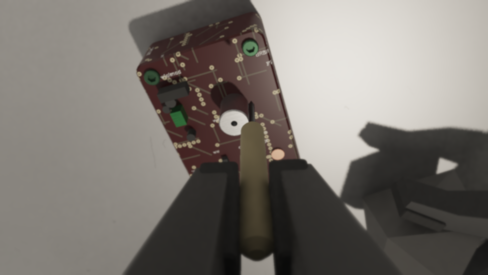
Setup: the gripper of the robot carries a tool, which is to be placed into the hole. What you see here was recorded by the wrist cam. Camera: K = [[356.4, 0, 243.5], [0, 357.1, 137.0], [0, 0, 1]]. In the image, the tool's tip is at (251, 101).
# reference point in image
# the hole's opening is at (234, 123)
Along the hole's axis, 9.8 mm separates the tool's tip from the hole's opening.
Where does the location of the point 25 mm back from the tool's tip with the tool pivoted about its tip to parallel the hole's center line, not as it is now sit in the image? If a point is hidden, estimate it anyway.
(253, 150)
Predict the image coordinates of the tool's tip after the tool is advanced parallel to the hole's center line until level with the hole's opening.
(250, 86)
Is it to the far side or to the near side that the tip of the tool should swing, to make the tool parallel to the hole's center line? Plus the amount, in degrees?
2° to the near side
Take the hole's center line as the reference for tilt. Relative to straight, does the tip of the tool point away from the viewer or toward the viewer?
away
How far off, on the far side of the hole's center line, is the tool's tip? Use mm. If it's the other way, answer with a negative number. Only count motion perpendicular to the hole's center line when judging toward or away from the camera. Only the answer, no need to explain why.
-14
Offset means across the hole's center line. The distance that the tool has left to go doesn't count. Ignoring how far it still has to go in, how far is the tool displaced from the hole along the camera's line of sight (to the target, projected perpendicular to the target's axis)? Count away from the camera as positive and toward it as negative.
-14 mm
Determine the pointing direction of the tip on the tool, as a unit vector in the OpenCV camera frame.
[0.00, -0.54, 0.84]
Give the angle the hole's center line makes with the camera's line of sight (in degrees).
32
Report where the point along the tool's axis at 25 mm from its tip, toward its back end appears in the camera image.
(252, 147)
